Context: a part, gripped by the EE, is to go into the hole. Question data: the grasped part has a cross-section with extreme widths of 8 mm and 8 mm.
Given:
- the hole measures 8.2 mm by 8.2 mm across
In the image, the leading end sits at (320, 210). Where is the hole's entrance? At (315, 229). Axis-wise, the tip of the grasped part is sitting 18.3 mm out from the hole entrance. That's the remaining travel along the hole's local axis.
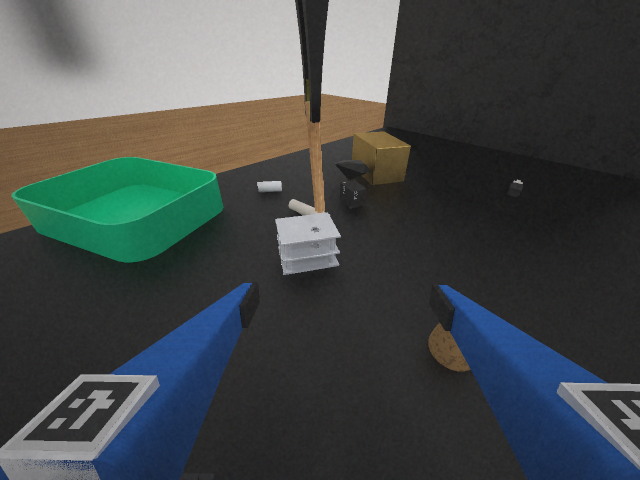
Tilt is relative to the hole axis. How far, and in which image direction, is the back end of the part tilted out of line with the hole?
4° to the left
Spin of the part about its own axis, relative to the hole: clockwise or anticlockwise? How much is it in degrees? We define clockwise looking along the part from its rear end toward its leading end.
Can't tell exactly from this view: probably between 55 degrees clockwise and 9 degrees clockwise. A closer look or another angle would help.
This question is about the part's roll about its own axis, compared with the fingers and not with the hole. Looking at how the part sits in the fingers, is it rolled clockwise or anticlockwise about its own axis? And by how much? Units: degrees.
Can't tell exactly from this view: somewhere between 29 degrees clockwise and 17 degrees anticlockwise. A closer look or another angle would help.
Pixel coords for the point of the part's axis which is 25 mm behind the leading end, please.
(317, 182)
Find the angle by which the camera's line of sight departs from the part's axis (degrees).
61 degrees
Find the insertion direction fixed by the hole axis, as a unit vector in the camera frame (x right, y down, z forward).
[-0.02, 0.81, 0.58]
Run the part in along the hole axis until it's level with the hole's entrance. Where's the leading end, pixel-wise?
(320, 228)
